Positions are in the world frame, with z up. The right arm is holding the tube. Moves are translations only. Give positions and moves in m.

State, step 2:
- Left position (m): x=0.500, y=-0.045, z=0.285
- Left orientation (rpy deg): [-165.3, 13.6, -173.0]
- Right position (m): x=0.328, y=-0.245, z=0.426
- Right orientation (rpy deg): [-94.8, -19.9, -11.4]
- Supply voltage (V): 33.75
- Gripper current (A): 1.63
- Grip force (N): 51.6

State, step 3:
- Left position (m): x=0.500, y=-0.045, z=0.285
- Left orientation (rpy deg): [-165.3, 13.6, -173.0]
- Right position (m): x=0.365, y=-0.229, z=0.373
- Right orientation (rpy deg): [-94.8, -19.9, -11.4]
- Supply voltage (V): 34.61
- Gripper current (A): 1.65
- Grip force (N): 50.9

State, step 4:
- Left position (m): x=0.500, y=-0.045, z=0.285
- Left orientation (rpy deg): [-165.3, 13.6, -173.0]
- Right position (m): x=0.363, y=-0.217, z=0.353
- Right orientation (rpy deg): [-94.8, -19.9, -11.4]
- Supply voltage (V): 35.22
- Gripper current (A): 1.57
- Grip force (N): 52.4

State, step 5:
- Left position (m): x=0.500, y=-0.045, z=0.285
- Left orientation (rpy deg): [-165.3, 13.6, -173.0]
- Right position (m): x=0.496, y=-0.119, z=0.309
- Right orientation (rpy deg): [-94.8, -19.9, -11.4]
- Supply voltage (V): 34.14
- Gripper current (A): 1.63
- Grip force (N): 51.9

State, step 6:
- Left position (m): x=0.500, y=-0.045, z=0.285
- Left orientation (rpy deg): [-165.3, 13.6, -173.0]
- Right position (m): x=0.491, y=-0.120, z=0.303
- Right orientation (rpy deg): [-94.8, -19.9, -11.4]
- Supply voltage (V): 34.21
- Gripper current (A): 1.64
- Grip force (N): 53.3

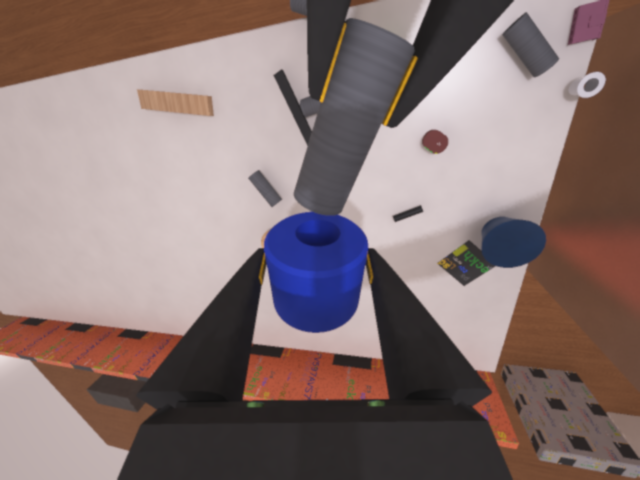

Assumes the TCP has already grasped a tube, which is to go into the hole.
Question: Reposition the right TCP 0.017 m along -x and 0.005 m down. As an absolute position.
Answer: x=0.474, y=-0.120, z=0.298

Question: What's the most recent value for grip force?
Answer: 53.3 N

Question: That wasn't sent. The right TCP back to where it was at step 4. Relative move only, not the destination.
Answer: x=-0.128, y=-0.097, z=0.050
